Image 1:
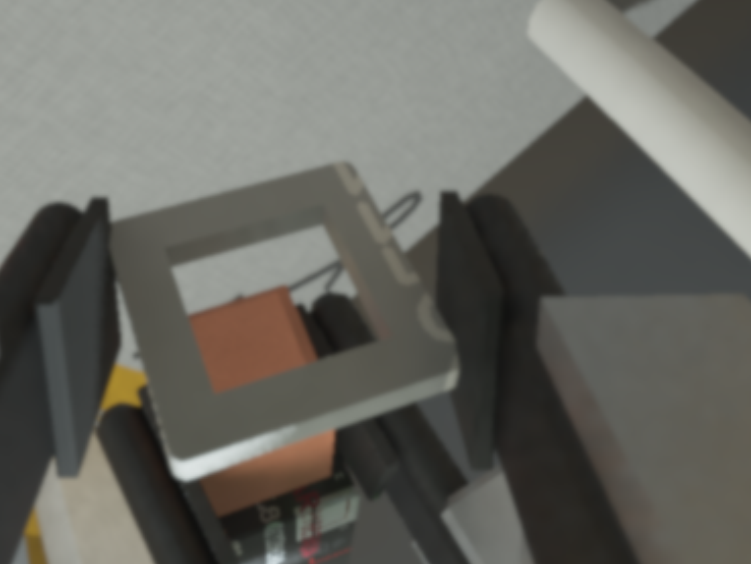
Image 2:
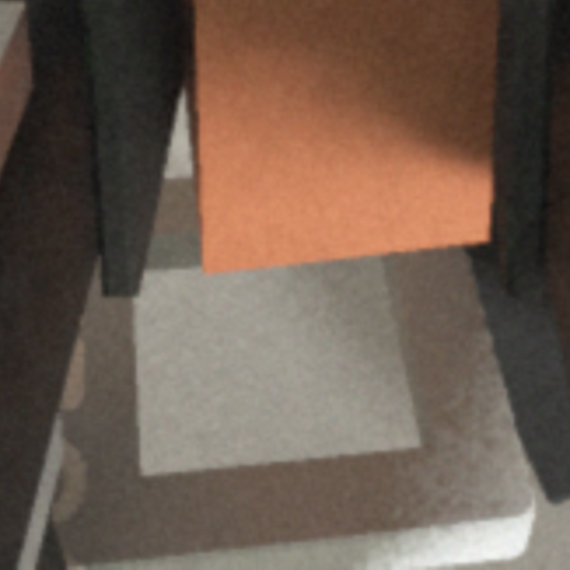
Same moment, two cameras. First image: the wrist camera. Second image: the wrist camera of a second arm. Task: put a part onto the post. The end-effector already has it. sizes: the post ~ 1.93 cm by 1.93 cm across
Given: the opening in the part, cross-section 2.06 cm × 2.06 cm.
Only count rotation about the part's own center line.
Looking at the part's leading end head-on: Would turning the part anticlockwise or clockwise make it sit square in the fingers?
anticlockwise

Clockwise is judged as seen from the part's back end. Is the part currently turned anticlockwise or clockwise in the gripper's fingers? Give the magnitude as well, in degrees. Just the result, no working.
20 deg anticlockwise

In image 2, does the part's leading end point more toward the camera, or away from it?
toward

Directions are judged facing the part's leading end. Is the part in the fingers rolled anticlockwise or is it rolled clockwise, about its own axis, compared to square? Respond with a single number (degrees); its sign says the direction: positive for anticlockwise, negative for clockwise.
-20
